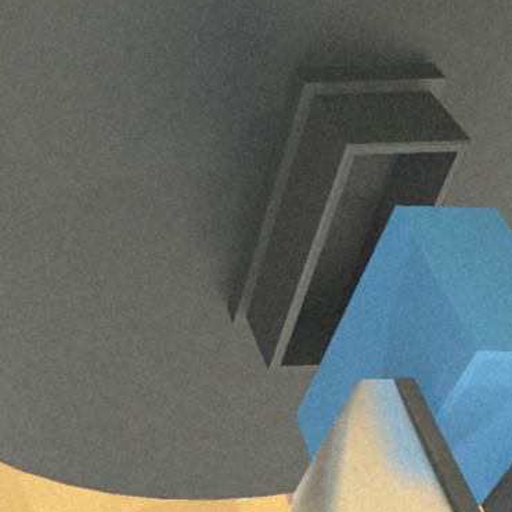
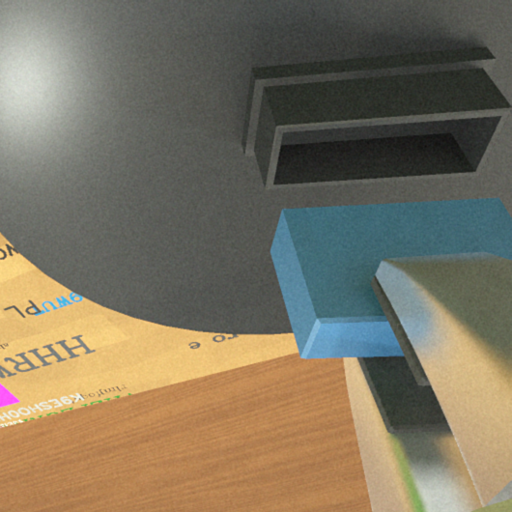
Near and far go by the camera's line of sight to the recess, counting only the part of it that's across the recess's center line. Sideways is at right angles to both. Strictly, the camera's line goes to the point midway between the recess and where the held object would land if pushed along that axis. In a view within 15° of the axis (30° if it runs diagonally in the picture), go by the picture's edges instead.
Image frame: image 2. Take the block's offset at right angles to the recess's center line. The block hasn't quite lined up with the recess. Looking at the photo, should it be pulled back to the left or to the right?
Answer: It should be pulled back to the right.

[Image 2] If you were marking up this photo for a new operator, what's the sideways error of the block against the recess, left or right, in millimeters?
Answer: Left, 6.1 mm

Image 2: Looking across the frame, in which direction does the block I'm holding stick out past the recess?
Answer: To the left.

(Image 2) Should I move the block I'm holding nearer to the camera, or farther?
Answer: I should move it nearer.

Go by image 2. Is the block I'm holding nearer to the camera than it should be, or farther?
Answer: It's farther than it should be.

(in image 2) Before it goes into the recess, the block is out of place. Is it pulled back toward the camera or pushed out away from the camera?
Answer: Pushed out

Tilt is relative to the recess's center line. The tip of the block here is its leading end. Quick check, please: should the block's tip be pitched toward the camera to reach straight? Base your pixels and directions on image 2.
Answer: No

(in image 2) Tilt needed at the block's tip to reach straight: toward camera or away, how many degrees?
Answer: Away, 3°

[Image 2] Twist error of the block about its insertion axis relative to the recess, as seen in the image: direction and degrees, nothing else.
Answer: clockwise 2°
